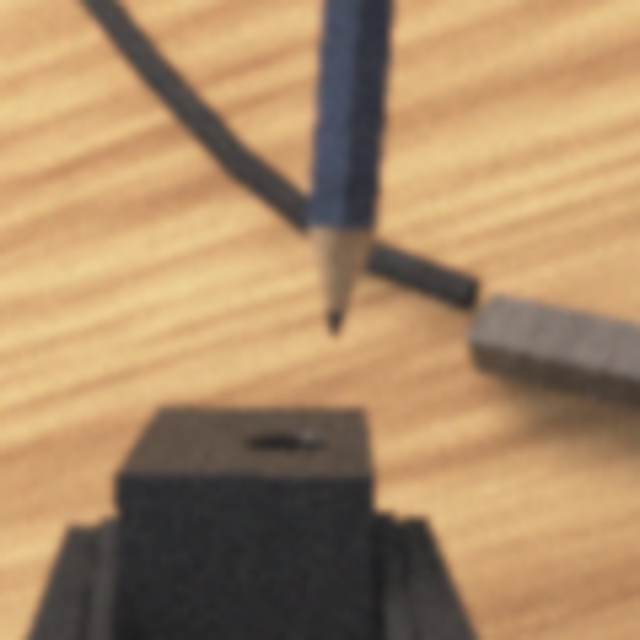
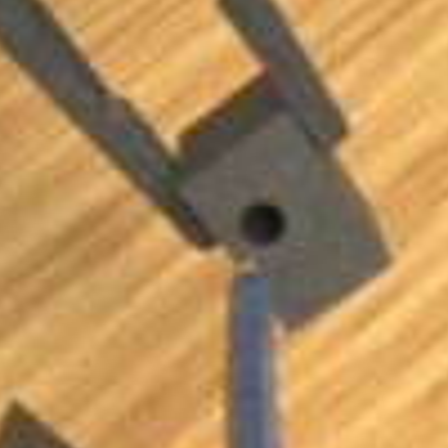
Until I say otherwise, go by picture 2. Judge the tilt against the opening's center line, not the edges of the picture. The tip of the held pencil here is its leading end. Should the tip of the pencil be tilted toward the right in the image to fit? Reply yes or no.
no
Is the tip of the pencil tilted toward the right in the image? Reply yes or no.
yes
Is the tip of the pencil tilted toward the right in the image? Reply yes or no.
yes
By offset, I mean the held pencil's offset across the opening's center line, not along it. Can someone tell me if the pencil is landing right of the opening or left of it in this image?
It's landing left of it.
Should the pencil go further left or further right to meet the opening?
right
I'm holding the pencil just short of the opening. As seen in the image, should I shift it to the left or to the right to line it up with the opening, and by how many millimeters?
To the right, 4 mm
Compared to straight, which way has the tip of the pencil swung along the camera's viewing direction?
Toward the camera
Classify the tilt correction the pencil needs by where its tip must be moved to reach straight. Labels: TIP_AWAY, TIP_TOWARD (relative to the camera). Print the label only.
TIP_AWAY
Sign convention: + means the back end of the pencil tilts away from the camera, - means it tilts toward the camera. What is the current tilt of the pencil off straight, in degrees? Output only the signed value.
+1.9
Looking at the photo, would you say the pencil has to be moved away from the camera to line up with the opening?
No
